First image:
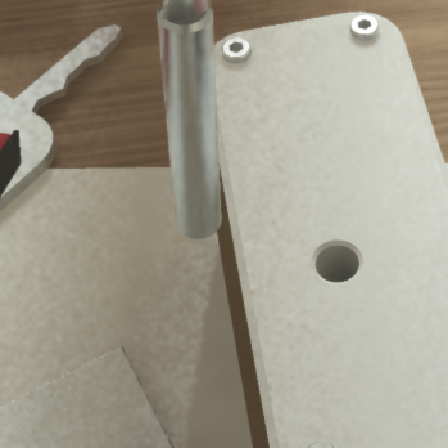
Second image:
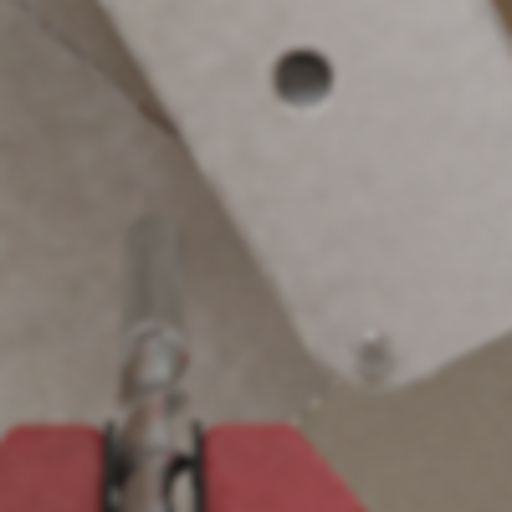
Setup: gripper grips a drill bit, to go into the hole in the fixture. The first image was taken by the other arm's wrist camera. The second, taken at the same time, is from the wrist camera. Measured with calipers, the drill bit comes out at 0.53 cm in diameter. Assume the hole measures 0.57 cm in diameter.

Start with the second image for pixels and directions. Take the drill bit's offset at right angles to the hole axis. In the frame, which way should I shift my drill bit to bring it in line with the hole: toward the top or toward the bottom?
top
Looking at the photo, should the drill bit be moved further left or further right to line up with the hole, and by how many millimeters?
Further right, 12.6 mm
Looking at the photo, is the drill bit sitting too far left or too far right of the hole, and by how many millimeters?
Too far left, 12.6 mm
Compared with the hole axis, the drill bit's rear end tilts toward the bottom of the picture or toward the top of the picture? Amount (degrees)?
up, 3 degrees
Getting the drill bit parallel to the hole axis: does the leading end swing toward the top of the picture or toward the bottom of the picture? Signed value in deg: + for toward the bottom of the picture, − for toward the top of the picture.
-3
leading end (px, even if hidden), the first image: (198, 223)
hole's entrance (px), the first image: (337, 261)
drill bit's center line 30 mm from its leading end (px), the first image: (186, 41)
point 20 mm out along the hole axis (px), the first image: (330, 167)
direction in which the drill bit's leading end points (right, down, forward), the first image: [-0.02, 0.67, 0.75]
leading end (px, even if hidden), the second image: (153, 242)
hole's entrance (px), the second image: (303, 81)
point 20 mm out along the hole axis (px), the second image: (299, 134)
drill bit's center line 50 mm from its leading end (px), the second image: (153, 424)
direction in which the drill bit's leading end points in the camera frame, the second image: [0.00, -0.29, 0.96]
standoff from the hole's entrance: 17.7 mm
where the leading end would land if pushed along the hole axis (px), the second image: (168, 187)
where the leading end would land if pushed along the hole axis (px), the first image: (216, 303)
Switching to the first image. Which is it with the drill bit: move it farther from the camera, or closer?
Move it farther from the camera, 3.5 mm.
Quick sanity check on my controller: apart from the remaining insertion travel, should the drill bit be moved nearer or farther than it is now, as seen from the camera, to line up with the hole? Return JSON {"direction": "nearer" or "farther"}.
{"direction": "farther"}
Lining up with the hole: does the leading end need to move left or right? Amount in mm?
right, 16.1 mm
